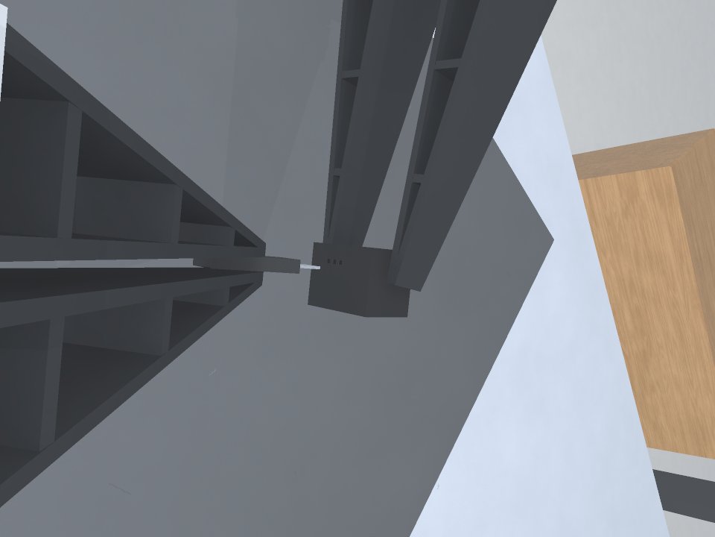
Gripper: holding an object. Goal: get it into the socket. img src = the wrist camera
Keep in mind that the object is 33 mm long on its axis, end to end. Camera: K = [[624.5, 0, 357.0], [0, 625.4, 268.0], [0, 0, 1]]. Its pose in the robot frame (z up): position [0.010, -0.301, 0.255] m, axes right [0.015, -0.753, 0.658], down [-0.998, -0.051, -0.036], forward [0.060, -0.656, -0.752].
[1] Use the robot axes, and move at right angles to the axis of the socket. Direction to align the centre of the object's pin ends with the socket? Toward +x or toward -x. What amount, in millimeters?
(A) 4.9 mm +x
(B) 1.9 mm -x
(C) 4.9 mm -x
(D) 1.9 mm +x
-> D

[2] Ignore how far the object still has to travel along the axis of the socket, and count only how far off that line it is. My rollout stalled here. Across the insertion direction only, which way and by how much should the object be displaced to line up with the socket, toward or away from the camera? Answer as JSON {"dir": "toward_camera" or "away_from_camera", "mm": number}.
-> {"dir": "away_from_camera", "mm": 1.4}

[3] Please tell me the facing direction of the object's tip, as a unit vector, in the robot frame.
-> [0.00, -1.00, -0.03]

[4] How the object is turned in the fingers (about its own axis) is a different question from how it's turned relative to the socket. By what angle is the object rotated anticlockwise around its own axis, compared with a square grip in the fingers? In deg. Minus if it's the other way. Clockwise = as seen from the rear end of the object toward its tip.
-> 0

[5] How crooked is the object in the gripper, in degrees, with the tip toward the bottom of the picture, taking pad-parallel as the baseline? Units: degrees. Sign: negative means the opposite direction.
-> 0

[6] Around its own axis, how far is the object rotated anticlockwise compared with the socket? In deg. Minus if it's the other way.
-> 0

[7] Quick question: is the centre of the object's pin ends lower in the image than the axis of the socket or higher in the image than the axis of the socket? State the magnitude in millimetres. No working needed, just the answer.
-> lower, 1.8 mm

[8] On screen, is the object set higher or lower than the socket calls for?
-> lower

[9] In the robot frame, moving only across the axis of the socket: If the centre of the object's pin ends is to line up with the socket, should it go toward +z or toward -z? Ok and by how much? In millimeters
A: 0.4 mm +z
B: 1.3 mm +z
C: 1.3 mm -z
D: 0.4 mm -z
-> C

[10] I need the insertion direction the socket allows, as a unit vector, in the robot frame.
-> [0.00, -1.00, -0.03]
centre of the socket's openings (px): (334, 261)
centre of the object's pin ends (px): (313, 266)
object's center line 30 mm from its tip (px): (212, 260)
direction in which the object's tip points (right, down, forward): [0.73, 0.05, 0.68]
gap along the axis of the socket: 8.4 mm
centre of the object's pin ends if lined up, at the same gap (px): (310, 259)
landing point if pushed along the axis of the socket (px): (337, 268)
